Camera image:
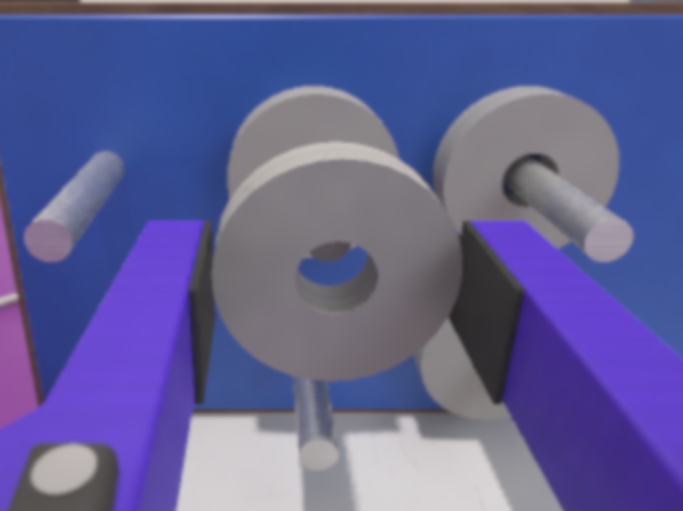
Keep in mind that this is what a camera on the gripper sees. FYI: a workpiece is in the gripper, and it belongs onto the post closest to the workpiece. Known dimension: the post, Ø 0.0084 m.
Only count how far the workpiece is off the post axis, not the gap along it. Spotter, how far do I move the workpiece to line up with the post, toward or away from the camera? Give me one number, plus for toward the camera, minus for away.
+1 mm
